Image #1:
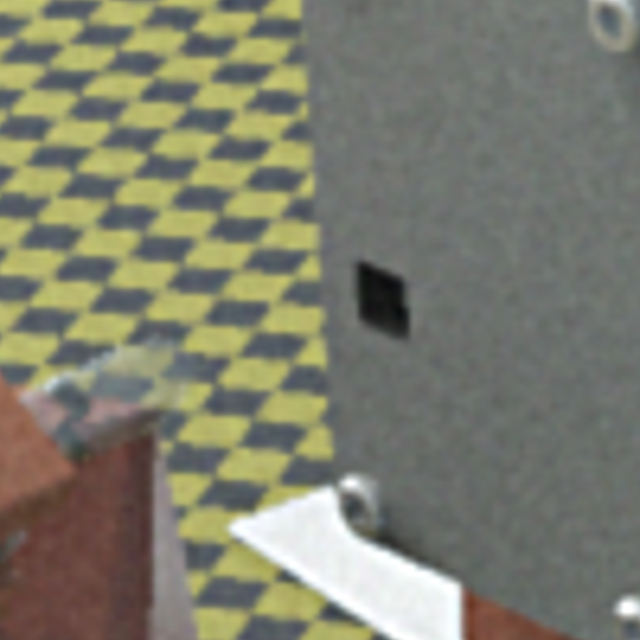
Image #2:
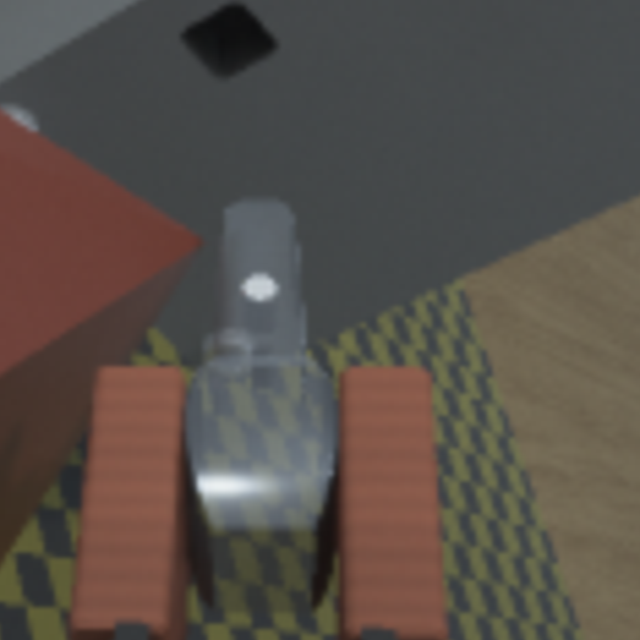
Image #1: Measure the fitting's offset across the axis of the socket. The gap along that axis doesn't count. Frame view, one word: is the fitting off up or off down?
up
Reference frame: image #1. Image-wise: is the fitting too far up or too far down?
Too far up
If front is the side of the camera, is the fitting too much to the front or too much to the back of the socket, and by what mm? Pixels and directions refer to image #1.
Too much to the front, 1.8 mm.
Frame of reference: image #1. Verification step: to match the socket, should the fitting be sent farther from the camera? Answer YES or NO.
YES
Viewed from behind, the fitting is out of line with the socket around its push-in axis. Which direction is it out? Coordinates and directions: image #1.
Clockwise
